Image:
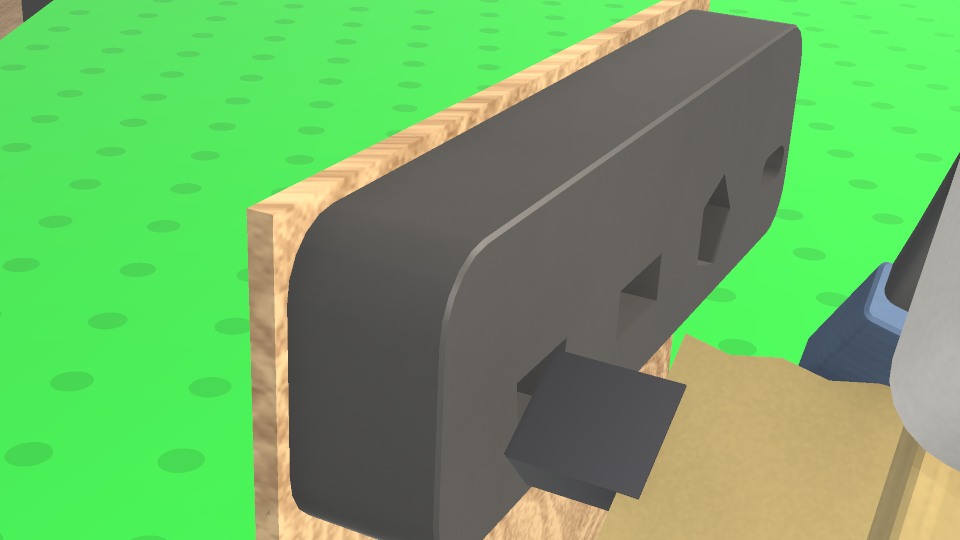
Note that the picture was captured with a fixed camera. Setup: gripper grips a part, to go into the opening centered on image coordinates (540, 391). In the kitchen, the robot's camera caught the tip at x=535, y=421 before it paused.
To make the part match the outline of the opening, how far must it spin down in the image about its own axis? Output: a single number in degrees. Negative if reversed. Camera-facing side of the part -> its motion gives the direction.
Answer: -32

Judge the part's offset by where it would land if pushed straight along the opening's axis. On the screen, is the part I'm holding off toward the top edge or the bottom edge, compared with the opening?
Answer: bottom

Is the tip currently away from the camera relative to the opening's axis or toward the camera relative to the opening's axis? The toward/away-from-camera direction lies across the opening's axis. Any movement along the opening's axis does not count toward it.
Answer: Toward

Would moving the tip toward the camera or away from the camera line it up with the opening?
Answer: Away

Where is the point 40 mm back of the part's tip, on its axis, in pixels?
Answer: x=819, y=505

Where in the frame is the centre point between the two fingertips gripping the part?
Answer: x=801, y=516

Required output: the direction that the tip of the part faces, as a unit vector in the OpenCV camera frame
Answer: [-0.88, -0.22, 0.41]

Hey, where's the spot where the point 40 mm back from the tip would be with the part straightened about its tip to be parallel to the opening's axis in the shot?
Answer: x=819, y=505

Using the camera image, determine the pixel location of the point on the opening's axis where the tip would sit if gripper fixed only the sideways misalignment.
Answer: x=599, y=408

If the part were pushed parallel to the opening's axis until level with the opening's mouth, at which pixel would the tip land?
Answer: x=470, y=401
